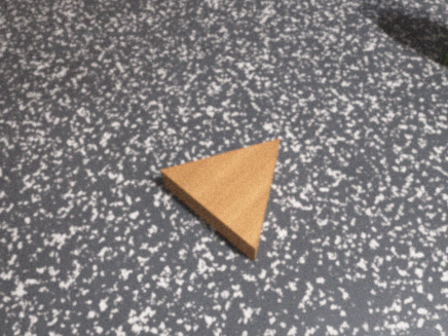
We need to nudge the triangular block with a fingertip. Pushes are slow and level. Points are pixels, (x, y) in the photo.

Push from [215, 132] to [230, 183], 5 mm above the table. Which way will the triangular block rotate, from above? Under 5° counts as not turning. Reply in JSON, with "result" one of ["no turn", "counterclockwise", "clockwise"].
{"result": "no turn"}
